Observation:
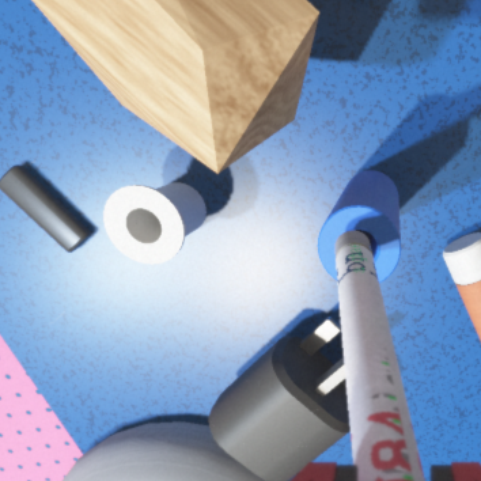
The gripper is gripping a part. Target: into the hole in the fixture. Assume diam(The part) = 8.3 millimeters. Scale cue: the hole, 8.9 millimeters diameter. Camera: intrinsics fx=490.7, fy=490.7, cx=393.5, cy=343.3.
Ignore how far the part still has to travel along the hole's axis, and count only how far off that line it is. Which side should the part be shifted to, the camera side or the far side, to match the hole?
The far side, 1.3 mm.

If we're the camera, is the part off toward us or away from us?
toward us

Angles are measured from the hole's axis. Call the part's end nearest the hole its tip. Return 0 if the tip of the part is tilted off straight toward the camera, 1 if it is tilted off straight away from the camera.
0

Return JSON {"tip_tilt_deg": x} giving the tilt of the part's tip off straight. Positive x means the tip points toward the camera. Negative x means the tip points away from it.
{"tip_tilt_deg": 7}

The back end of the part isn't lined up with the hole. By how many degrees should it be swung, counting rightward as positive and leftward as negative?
-10°

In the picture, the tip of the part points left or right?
left

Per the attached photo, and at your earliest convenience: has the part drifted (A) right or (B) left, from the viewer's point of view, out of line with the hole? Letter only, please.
B
